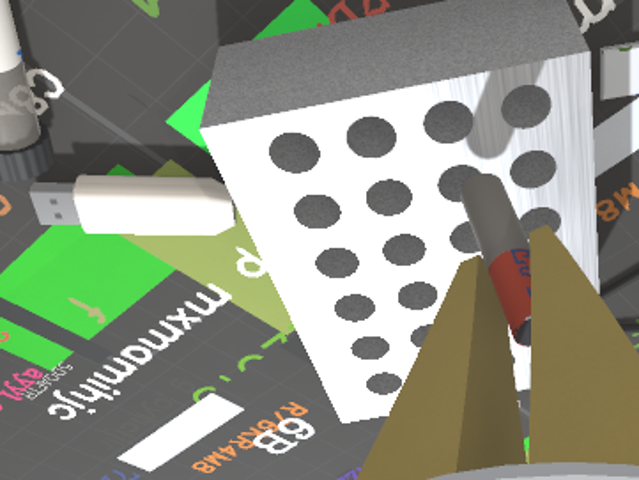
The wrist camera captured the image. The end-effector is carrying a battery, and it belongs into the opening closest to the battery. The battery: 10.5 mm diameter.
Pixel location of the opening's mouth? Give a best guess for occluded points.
(460, 183)
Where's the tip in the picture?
(481, 190)
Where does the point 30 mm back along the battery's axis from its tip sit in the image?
(518, 280)
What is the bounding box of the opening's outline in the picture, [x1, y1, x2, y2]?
[437, 164, 484, 202]
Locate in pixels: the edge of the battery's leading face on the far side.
(483, 205)
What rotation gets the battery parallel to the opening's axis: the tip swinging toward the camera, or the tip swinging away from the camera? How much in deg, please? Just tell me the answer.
away, 3°
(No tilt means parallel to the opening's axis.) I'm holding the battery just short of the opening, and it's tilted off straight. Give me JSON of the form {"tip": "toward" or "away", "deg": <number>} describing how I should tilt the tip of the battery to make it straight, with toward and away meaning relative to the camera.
{"tip": "away", "deg": 3}
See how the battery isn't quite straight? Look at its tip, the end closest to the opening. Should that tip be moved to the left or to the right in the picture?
Right
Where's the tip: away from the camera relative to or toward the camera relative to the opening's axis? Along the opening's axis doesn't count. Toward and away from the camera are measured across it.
toward
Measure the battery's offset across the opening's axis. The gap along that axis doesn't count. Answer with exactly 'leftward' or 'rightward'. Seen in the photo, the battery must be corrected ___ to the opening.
leftward
